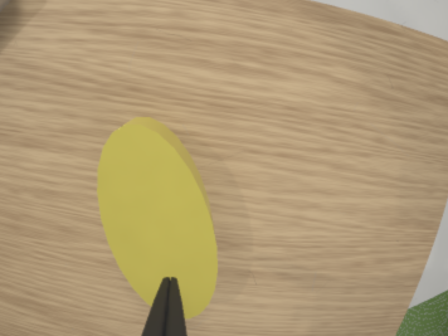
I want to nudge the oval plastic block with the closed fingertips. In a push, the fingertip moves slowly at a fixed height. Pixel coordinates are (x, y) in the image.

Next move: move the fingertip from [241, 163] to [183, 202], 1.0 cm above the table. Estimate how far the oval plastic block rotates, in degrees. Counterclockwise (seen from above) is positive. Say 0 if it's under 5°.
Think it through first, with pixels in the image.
In the image, it goes mostly left.
The center of mass is at [161, 220]. Projected to the push's height, it's at [162, 214].
The push's line passes through the center of mass.
Pushing left, through the center of mass, slides it with almost no turn.
Answer: 0
